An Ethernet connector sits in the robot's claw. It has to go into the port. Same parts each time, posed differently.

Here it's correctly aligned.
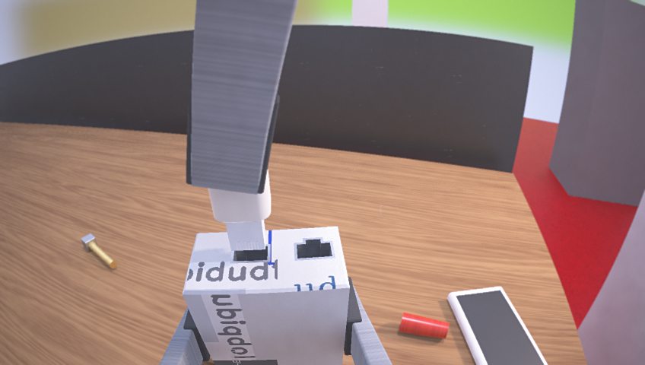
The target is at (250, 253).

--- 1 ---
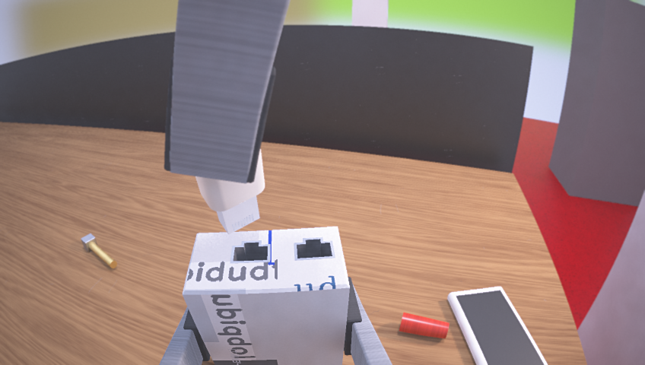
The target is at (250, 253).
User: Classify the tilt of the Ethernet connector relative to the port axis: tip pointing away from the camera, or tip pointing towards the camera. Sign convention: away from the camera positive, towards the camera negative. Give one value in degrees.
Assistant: 12.9

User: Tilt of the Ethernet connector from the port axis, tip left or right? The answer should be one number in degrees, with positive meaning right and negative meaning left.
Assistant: 1.9
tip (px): (239, 220)
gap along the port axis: 15 mm

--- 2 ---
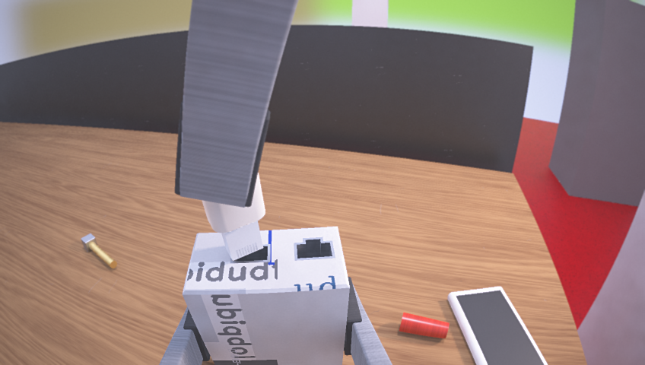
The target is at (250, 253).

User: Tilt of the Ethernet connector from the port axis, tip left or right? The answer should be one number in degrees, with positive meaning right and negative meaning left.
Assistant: 3.0
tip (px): (244, 249)
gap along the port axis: 2 mm

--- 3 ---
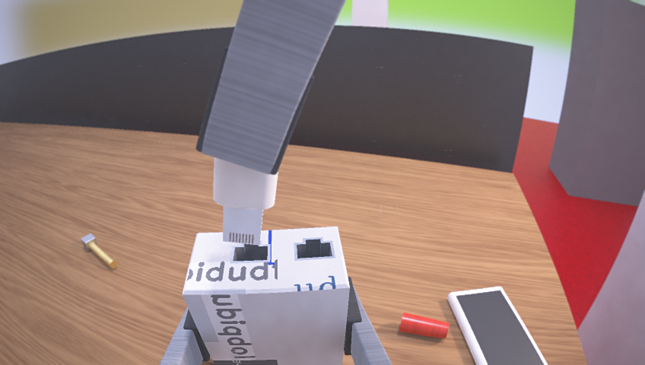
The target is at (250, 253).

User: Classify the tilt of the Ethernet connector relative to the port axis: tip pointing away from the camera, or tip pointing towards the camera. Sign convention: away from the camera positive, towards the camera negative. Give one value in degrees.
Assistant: -3.7

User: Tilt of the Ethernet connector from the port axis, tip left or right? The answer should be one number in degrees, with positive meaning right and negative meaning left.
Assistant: -10.7
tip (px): (242, 237)
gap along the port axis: 13 mm

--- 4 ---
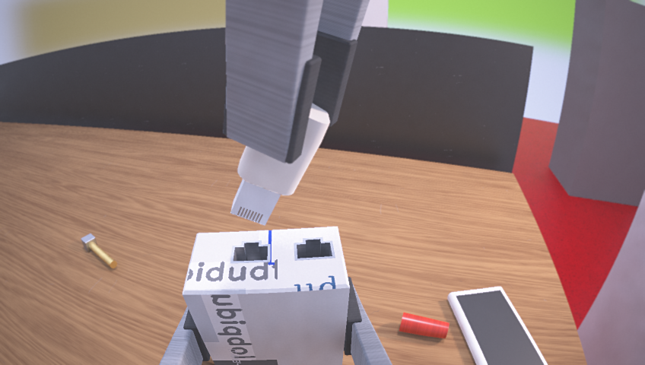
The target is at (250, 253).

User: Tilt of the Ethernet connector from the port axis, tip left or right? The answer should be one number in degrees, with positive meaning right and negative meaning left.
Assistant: -26.4
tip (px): (248, 213)
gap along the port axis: 18 mm

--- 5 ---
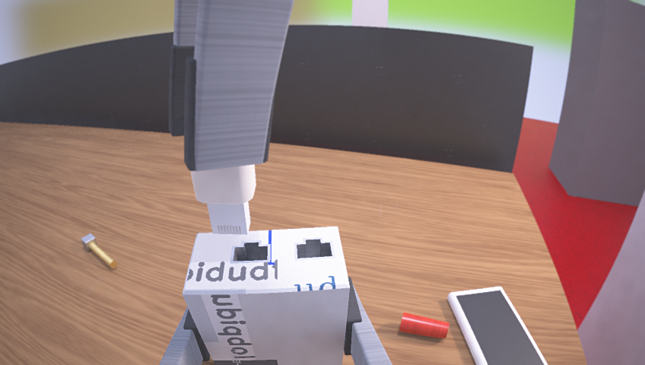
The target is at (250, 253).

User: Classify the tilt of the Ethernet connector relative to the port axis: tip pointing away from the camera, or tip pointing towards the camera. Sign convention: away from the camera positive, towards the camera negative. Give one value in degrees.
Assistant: 1.0

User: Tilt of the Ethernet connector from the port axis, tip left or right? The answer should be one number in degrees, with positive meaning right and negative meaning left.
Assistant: -1.6
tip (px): (231, 228)
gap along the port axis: 12 mm

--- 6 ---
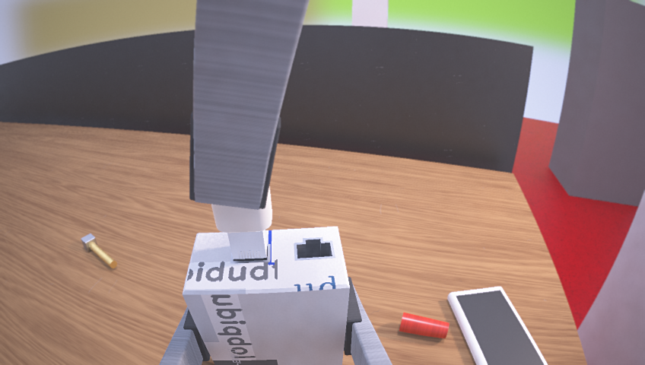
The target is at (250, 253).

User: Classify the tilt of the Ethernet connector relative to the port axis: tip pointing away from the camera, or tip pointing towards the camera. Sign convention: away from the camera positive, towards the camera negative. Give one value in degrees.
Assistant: 0.0

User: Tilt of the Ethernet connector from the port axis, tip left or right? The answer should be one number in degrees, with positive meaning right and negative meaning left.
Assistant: 0.0
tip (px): (250, 252)
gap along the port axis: 1 mm

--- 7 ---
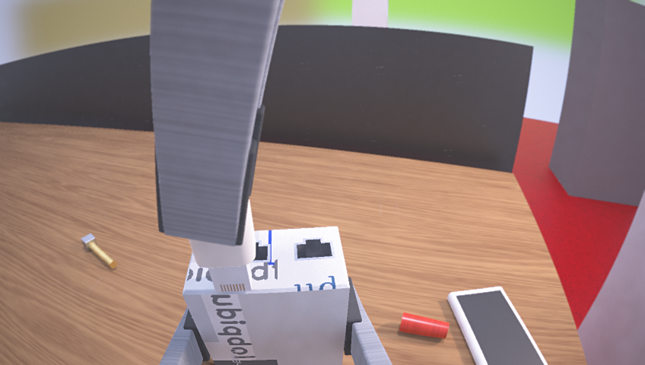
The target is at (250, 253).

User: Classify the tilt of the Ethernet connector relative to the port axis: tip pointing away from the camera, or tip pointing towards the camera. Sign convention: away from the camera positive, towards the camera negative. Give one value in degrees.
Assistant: 0.0

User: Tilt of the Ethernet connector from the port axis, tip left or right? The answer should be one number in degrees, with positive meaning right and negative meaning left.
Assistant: 0.0
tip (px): (234, 284)
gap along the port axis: 0 mm
